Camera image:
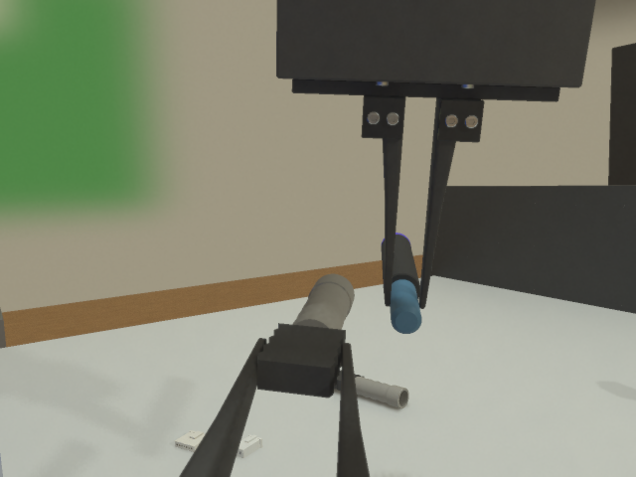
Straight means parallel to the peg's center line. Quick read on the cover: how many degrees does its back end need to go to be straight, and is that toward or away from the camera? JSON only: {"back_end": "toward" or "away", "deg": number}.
{"back_end": "away", "deg": 3.3}
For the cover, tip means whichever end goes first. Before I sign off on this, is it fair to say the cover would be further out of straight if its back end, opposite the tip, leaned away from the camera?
No
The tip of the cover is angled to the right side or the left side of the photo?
It is angled to the right side.
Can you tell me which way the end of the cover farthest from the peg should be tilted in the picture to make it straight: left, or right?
Right
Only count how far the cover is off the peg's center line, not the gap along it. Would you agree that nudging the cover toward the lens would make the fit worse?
Yes
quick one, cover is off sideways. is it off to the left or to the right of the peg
to the left
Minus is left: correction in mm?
32.3 mm
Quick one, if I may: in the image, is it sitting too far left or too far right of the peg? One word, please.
left
